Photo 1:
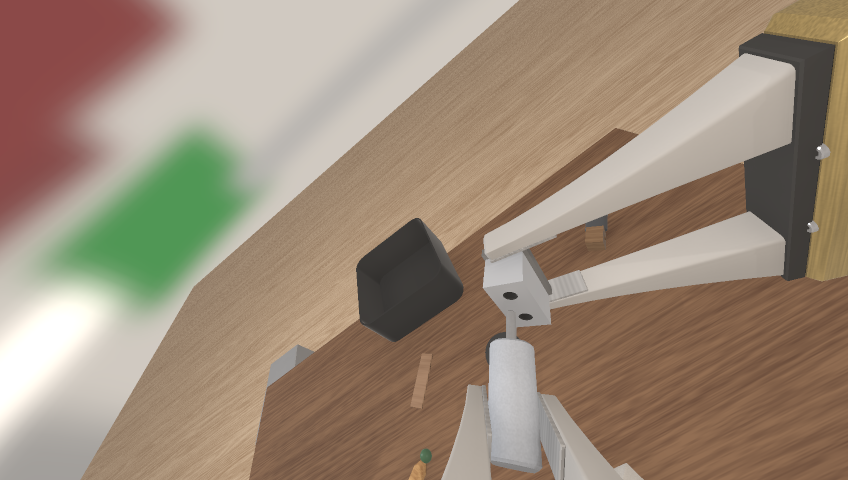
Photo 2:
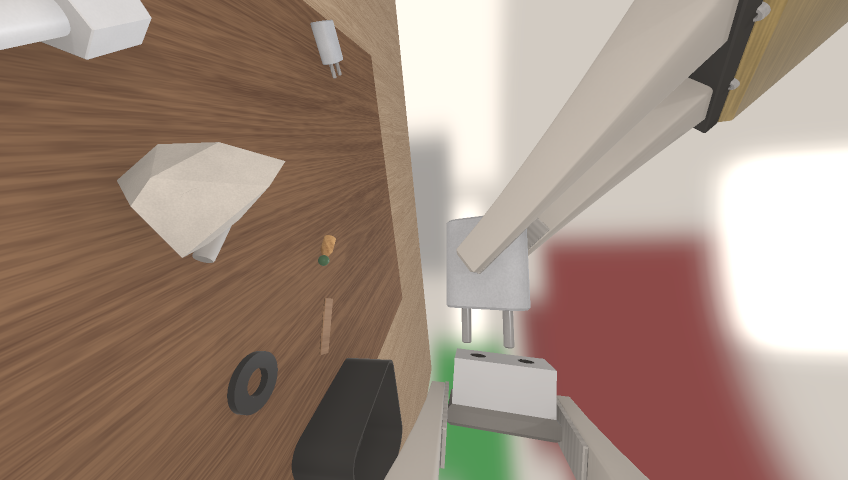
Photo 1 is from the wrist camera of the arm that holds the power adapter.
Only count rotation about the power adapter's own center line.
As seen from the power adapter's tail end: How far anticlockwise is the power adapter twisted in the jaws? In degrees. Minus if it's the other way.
8.3
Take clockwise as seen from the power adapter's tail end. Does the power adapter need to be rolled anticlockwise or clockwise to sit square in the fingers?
Clockwise
